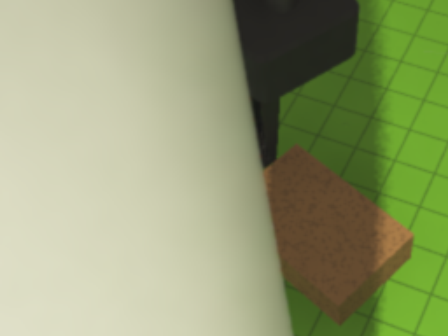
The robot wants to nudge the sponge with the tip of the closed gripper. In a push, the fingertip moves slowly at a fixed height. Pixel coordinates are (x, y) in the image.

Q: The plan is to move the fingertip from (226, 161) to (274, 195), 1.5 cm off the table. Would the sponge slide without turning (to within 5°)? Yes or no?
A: Yes
